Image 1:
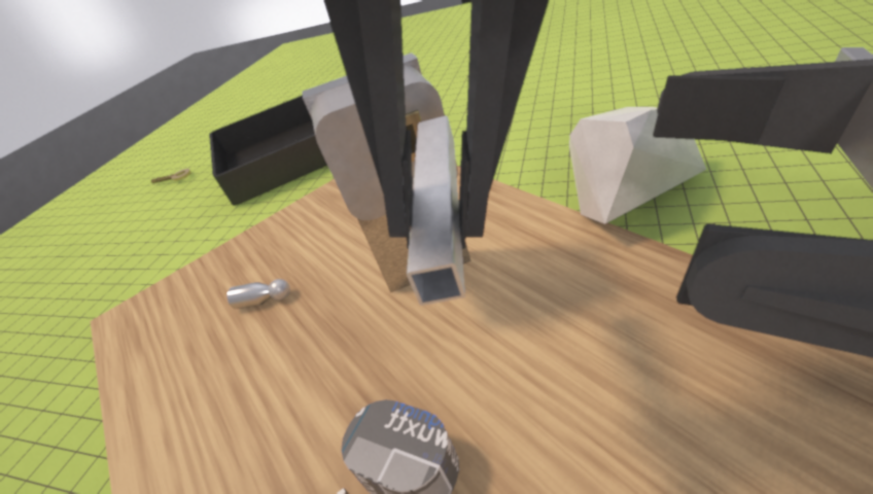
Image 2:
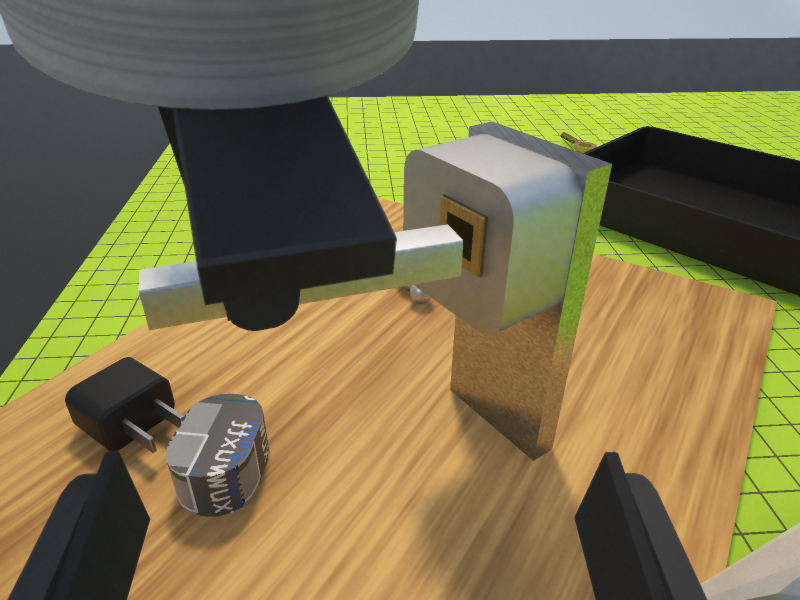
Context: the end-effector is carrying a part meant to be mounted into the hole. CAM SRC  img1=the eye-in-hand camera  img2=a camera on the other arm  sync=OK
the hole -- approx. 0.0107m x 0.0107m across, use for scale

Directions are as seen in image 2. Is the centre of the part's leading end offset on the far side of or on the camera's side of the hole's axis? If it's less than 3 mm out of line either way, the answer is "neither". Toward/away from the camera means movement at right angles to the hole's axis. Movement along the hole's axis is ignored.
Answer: Camera's side
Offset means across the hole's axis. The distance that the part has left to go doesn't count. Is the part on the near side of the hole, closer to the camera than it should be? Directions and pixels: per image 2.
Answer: Yes
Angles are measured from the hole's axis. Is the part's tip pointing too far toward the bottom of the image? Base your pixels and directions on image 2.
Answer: Yes
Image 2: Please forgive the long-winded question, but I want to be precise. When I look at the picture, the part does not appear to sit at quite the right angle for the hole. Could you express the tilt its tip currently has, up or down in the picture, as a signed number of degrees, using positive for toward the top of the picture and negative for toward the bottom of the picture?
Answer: -10°
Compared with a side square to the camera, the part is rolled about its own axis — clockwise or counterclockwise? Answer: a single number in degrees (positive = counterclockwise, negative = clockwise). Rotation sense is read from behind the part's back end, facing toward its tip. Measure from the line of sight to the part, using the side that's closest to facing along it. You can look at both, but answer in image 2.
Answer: -29
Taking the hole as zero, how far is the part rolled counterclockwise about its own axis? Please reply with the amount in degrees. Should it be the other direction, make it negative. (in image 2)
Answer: 1
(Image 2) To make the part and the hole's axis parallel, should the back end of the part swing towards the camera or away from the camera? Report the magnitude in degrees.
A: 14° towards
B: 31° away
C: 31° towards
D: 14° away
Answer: A
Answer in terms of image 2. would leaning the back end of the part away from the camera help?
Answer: no
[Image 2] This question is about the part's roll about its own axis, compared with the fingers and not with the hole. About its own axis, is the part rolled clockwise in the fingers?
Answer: No
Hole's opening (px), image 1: [402, 142]
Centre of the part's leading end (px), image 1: [436, 133]
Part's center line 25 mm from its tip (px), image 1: [436, 171]
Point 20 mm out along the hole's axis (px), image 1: [416, 165]
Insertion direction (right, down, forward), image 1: [-0.28, -0.56, 0.78]
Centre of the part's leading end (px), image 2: [453, 250]
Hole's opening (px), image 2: [458, 236]
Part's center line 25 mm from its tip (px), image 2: [354, 266]
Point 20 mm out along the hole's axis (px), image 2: [398, 257]
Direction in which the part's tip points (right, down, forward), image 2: [0.95, -0.17, 0.27]
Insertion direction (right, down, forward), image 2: [0.82, -0.32, 0.48]
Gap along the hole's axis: 11.0 mm
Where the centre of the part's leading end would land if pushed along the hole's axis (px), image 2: [487, 238]
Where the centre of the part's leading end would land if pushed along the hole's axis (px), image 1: [427, 122]
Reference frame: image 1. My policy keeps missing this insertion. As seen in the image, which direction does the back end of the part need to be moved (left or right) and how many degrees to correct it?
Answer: Right, 16 degrees
